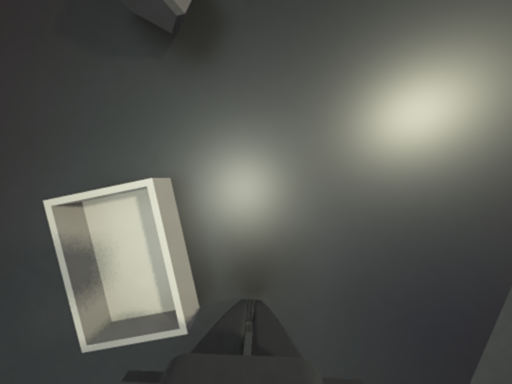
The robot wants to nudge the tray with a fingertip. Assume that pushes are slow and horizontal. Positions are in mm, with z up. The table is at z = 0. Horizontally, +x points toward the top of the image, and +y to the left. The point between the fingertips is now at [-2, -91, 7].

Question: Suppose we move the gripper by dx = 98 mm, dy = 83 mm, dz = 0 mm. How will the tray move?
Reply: It slides, and turns counterclockwise by about 25° (seen from above).
